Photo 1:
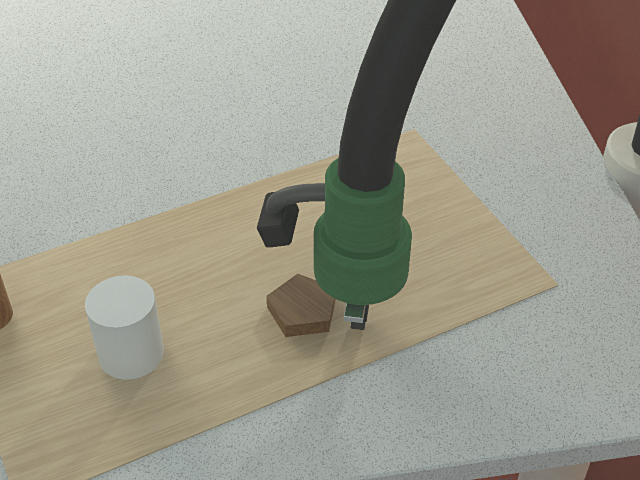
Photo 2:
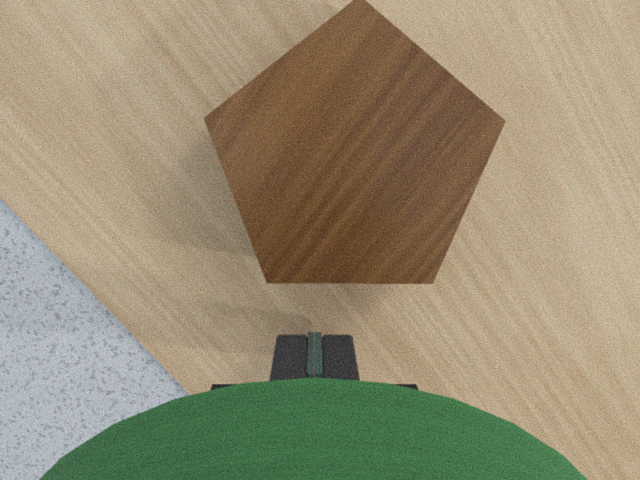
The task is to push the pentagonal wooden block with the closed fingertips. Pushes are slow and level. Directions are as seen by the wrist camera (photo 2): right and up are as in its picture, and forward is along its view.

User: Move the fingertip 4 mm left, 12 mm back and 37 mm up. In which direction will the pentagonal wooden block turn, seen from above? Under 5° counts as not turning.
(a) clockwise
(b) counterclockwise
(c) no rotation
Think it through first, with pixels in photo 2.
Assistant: The push goes from [314, 351] to [297, 213].
In photo 2, it goes mostly up.
The center of mass is at [350, 164].
The push's line passes left of the center of mass.
Pushing up, left of the center of mass, turns it clockwise.
Answer: a
